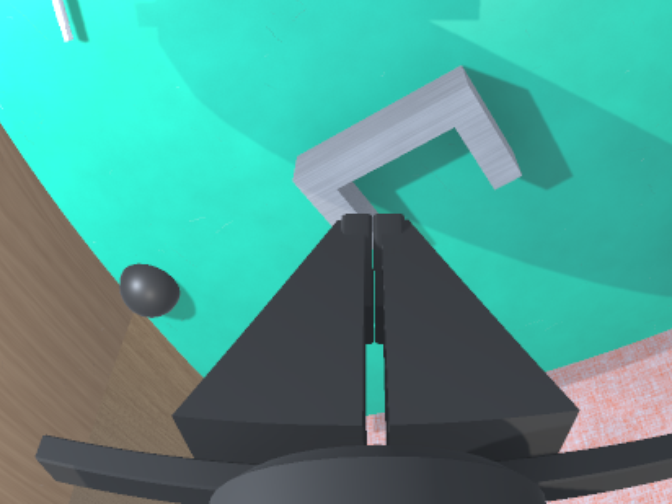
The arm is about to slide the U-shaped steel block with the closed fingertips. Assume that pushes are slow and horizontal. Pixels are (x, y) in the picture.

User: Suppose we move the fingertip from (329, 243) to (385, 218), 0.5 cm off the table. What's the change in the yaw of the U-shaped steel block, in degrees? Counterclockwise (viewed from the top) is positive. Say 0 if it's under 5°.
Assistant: 19
